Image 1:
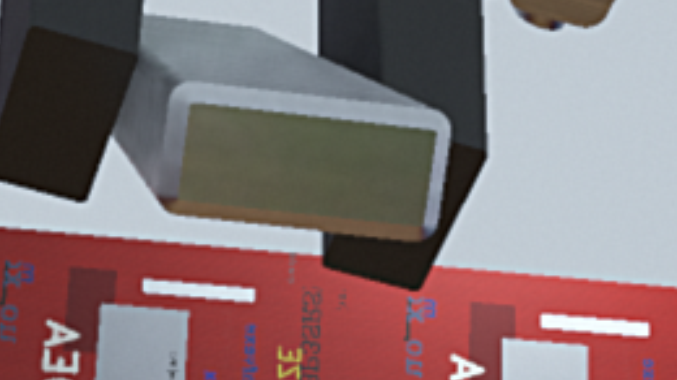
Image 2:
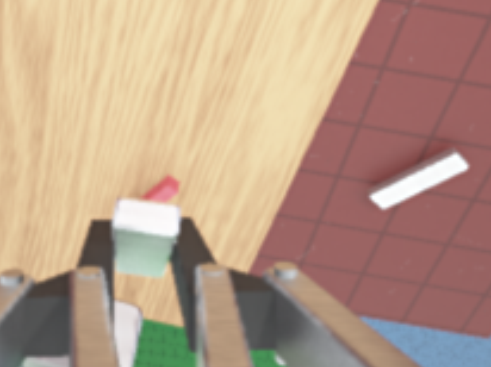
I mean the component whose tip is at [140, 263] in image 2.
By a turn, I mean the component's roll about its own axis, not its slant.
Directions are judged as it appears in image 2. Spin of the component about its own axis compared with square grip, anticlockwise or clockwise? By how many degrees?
9 deg clockwise
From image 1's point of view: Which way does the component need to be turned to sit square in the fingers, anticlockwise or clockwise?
Clockwise
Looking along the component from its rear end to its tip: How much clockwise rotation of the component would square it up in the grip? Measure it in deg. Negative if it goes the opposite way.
-9
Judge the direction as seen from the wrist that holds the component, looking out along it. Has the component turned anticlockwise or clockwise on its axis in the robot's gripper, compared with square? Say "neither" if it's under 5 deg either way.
Clockwise
